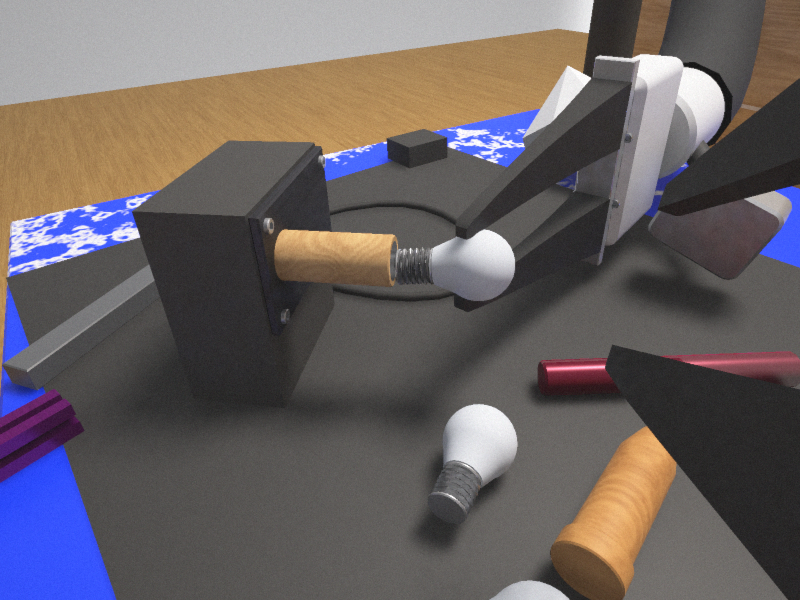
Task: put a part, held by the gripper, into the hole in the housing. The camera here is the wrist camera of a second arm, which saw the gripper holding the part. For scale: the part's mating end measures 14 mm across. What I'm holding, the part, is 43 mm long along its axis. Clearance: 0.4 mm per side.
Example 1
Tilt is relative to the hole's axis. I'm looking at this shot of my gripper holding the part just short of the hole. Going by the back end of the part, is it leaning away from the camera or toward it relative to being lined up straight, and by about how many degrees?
Toward the camera, 5°

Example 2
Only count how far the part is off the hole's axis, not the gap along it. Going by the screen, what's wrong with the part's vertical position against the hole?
It's low

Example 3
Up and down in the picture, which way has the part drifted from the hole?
Down

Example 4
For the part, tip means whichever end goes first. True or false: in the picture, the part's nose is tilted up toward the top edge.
False

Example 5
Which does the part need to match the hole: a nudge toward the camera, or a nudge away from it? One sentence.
It needs a nudge toward the camera.
